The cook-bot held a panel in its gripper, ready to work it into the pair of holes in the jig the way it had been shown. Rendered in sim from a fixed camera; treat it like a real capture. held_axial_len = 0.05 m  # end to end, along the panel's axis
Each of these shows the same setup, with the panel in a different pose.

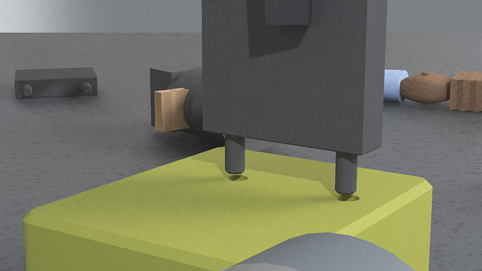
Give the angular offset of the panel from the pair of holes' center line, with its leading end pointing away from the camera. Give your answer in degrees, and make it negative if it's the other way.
0
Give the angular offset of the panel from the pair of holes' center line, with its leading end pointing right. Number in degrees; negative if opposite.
0
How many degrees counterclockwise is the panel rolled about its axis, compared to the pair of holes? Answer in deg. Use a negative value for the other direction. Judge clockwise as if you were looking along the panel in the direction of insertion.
0
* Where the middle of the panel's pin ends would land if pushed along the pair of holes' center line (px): (287, 187)

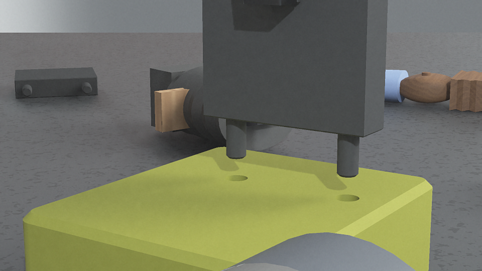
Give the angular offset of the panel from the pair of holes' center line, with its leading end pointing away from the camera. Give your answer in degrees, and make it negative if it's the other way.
0
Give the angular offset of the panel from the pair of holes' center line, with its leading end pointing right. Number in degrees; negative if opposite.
0
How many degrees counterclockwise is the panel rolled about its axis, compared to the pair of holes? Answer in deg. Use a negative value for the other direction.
0
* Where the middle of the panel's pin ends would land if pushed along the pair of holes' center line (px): (289, 187)
